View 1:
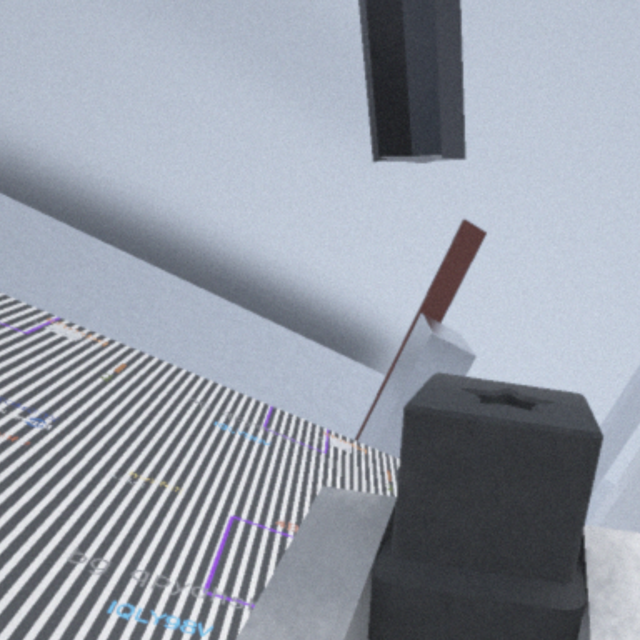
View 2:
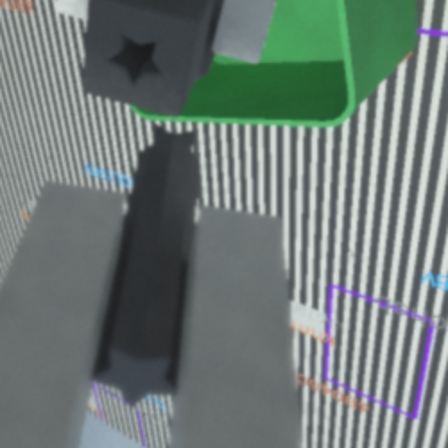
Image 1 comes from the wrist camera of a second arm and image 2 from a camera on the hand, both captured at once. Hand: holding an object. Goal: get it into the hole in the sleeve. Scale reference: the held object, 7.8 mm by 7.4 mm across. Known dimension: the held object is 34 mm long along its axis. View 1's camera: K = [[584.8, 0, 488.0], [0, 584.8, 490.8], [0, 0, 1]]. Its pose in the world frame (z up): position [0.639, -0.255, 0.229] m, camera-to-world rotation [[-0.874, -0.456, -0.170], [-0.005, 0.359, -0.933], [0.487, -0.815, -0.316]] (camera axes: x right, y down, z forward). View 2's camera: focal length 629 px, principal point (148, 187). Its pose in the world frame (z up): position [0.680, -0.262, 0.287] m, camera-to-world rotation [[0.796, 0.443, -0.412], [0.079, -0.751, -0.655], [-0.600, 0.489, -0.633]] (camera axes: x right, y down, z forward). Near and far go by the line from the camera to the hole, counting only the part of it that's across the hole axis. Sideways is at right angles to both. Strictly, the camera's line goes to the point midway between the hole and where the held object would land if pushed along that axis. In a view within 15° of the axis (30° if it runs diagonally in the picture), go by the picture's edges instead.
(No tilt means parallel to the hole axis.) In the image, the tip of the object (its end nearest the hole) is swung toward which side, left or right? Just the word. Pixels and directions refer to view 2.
left
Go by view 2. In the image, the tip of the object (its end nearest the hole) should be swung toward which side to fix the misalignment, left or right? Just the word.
right
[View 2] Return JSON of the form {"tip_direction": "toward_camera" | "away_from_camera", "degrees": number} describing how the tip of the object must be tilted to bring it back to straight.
{"tip_direction": "toward_camera", "degrees": 7}
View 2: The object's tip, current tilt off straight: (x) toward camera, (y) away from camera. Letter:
y
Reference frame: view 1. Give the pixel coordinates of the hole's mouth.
(507, 398)
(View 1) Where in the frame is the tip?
(416, 159)
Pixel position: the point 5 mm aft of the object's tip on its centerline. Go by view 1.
(412, 85)
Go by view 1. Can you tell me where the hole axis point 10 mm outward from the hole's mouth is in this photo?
(524, 283)
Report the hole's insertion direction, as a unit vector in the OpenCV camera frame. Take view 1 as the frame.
[-0.13, 0.92, 0.36]
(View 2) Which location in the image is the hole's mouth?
(135, 60)
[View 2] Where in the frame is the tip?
(171, 148)
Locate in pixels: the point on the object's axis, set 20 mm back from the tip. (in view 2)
(154, 259)
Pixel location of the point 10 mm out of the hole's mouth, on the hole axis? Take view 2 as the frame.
(114, 94)
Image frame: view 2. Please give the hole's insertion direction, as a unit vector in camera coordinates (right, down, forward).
[0.27, -0.62, 0.74]
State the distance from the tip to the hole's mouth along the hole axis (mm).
18
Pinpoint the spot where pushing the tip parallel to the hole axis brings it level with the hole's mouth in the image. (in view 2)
(201, 77)
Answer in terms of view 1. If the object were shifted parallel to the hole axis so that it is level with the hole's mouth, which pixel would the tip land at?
(398, 382)
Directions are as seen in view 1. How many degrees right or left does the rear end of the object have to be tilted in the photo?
9° right.
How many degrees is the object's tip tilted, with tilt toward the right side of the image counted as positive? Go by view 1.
9°
